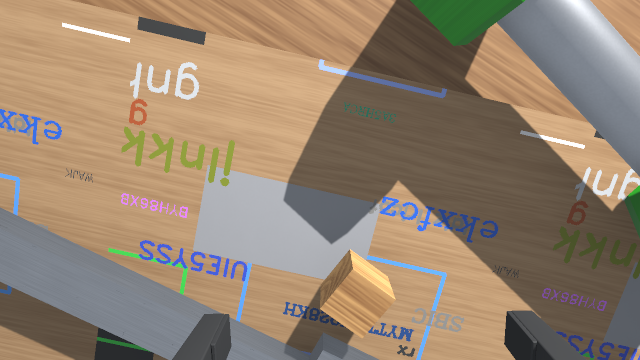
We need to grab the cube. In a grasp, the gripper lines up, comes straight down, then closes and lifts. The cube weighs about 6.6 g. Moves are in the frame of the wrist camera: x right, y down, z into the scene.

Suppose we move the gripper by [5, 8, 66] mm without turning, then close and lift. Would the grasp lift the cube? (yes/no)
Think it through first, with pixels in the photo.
Open fingertips: [273, 293] and [445, 291]
Their height above the table: 8 mm
Way in: clear.
The fingers overlap it by 14 mm from their tips.
Width at the pads: 31 mm
Once gripped, the pads press on it head-on.
Weight: about 6.6 g
Center of mass: [355, 291], 2 mm horizontally from the middle of where it's gripped
The pads can hold that.
Answer: yes
